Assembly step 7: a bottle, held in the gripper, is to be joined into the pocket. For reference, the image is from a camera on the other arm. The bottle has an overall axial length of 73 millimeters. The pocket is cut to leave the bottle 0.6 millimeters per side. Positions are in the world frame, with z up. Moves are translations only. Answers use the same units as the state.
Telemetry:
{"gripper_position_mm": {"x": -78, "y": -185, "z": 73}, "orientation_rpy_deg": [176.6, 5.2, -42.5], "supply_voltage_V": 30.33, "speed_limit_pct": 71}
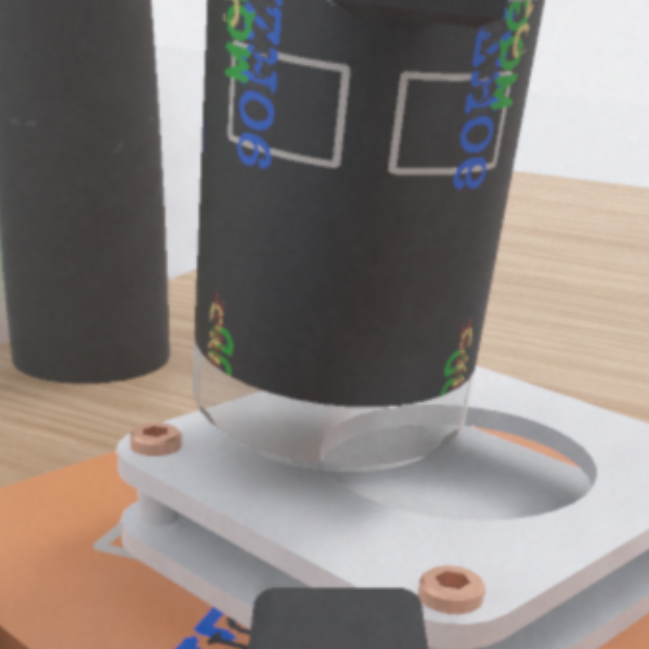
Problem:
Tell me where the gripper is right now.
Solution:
{"x": -78, "y": -185, "z": 73}
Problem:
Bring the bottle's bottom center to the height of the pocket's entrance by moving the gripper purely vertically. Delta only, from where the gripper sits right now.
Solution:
{"x": 0, "y": 0, "z": -6}
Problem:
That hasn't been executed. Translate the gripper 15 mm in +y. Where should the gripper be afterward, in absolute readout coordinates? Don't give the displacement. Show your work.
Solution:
Now at {"x": -78, "y": -185, "z": 73}
Move by {"x": 0, "y": 15, "z": 0}
x: -78 + 0 = -78
y: -185 + 15 = -170
z: 73 + 0 = 73
Final answer: {"x": -78, "y": -170, "z": 73}
